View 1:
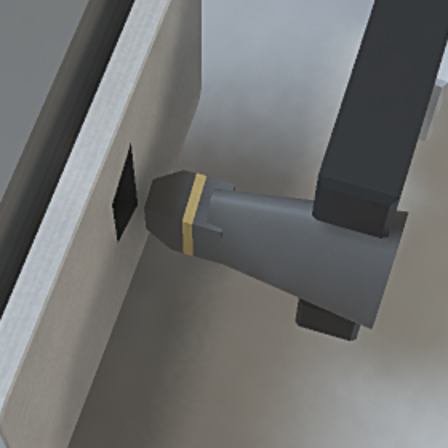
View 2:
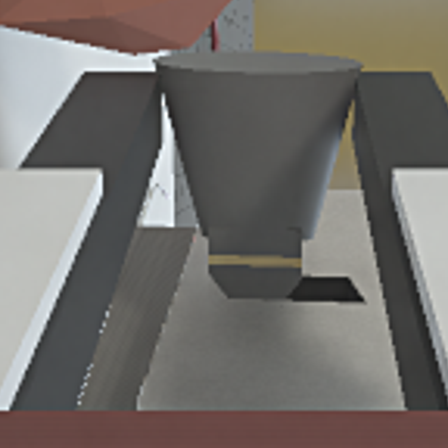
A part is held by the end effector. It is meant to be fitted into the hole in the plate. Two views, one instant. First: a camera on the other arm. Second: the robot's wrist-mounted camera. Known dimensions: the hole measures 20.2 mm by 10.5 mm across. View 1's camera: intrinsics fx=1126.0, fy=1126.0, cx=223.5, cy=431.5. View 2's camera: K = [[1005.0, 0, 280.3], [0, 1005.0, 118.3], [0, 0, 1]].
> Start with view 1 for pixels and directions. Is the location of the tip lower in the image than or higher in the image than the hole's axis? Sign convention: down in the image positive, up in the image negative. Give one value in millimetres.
0
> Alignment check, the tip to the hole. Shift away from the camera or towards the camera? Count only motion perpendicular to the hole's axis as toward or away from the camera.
towards
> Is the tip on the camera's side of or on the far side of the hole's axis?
far side
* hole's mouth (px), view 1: (124, 199)
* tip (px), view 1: (149, 206)
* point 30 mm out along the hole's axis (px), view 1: (289, 246)
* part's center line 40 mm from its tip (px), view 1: (357, 265)
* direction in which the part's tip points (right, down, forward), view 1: [-0.95, -0.29, 0.09]
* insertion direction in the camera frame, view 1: [-0.95, -0.29, 0.09]
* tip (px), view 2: (257, 292)
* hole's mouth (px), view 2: (315, 288)
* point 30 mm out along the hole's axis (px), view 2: (317, 146)
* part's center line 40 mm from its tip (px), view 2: (257, 93)
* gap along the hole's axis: 2 mm
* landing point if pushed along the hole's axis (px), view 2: (257, 301)
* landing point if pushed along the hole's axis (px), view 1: (139, 204)
